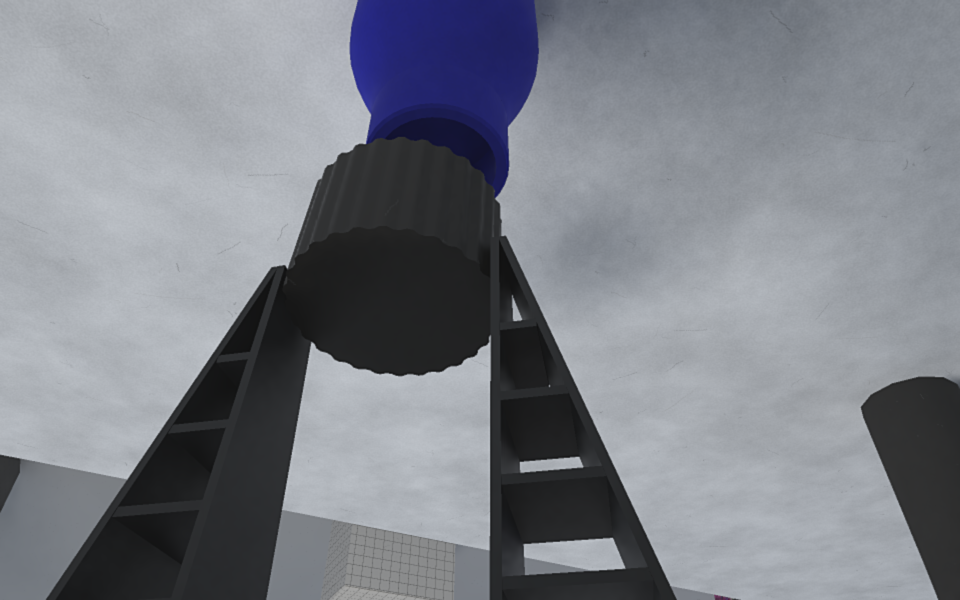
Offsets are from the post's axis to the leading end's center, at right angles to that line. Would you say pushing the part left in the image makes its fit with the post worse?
Yes

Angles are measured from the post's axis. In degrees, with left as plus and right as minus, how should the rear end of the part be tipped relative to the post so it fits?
-2°

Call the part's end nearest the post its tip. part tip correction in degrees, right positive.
-2

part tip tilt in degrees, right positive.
2

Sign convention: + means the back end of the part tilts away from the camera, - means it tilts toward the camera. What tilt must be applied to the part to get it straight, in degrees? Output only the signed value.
+3
